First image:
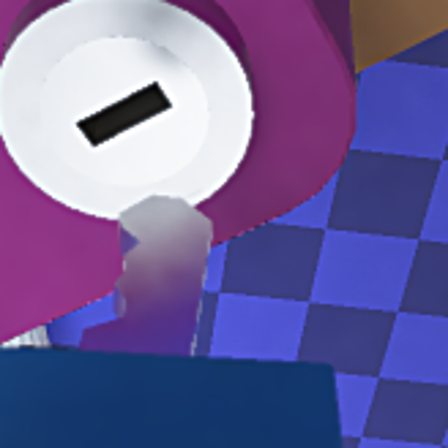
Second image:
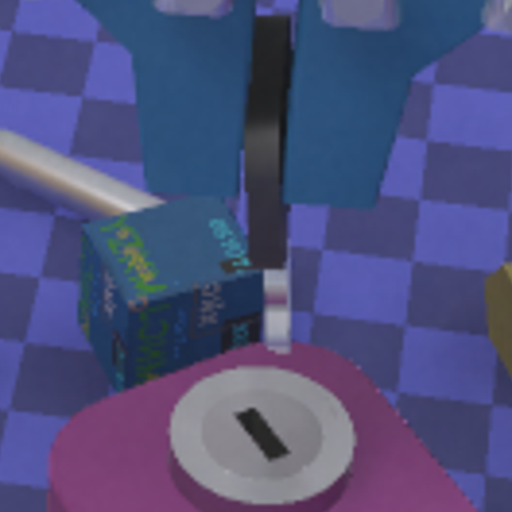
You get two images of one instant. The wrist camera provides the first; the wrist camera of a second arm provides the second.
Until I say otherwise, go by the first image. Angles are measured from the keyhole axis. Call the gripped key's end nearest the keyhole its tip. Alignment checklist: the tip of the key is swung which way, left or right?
right

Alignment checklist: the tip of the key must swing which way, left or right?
left

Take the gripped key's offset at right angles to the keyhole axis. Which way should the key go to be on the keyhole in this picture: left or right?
left

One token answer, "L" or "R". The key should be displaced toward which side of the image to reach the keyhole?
L

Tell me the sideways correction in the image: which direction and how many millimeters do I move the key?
Left, 3.8 mm

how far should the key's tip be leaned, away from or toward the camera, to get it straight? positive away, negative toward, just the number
-6°

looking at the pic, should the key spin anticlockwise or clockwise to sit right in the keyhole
anticlockwise

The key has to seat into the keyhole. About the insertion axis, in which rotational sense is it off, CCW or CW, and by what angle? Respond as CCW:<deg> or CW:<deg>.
CW:34

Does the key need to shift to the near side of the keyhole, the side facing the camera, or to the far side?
near
